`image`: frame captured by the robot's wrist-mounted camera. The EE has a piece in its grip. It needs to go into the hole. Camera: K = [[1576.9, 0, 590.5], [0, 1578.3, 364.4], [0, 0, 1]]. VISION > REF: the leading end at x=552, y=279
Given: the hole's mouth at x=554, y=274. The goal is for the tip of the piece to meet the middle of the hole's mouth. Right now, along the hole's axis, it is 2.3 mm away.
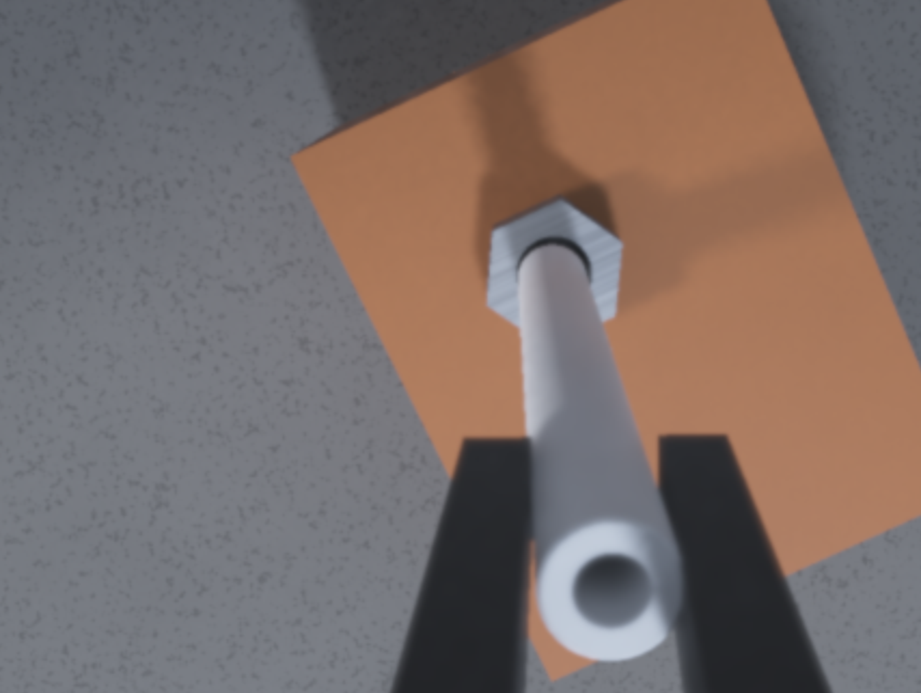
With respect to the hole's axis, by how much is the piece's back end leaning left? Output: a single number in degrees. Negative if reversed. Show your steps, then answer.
Leading end at x=552, y=279
50 mm back along its center line: x=570, y=373
If it were straight, that would be at x=570, y=373
The difference has a component of 0.2 px left
At about 11.85 px/mm, that's 0.2 / 11.85 = 0.0 mm
Its back end leans asin(0.0 / 50) = 0° that way
Answer: 0
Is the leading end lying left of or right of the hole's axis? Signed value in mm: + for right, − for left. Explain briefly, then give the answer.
Leading end at x=552, y=279, hole at x=554, y=274
Gap along the axis ≈ 2.3 mm
Pushed straight in, it lands at x=551, y=276
Its miss has a component of 2.7 px left
Scale that way ≈ 8.57 px/mm
Offset = 2.7 / 8.57 = 0.3 mm
Answer: -0.3
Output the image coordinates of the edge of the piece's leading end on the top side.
x=552, y=245
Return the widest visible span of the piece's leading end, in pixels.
68
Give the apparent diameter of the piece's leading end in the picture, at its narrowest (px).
67
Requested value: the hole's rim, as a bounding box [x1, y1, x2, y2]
[516, 236, 592, 311]
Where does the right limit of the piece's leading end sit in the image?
x=586, y=278
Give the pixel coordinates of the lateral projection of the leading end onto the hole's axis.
x=555, y=277
